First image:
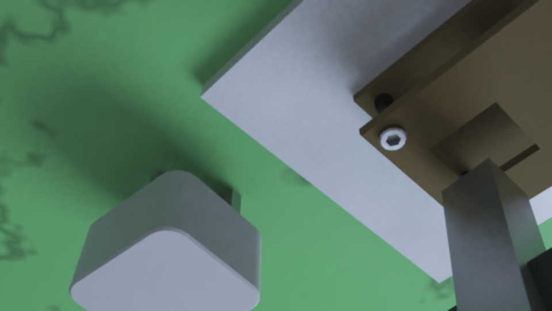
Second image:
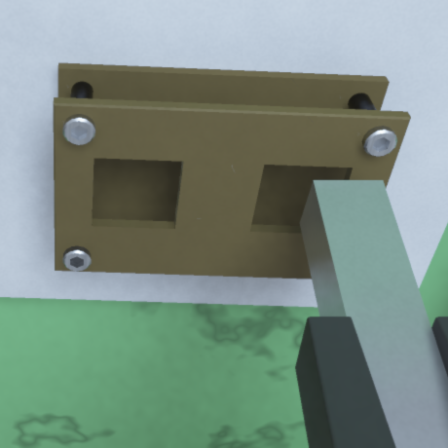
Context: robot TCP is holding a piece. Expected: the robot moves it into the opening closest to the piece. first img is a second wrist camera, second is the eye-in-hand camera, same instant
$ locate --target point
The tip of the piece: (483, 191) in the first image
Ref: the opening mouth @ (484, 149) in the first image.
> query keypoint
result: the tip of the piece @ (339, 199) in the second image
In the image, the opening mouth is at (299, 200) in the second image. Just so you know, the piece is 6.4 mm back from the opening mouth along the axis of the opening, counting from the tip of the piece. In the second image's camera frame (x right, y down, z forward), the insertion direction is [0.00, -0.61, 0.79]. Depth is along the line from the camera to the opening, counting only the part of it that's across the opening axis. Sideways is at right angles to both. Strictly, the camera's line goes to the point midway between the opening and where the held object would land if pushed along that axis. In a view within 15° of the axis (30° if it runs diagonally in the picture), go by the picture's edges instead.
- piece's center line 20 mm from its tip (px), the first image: (495, 241)
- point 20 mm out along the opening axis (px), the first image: (508, 203)
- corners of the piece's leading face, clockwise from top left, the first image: (445, 190), (488, 159), (522, 193), (479, 222)
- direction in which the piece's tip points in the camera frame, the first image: [0.15, -0.49, 0.86]
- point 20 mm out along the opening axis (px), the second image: (319, 262)
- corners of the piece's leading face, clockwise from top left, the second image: (315, 180), (377, 179), (361, 218), (302, 218)
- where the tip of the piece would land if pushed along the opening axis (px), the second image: (331, 181)
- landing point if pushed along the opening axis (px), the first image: (477, 175)
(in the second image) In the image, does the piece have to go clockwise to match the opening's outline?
Yes.
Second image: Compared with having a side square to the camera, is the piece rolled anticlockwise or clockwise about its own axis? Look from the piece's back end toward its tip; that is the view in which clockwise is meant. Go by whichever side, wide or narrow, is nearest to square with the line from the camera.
clockwise
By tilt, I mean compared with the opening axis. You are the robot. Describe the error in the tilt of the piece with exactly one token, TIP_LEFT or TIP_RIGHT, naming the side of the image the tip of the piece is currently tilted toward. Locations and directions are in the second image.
TIP_RIGHT
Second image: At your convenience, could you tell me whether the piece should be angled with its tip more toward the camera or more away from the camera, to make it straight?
Away
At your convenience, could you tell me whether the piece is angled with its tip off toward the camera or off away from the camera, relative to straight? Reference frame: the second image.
Toward
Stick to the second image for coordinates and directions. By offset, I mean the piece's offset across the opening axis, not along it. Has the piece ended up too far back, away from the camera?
No
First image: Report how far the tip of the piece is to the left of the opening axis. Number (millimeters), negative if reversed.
+4
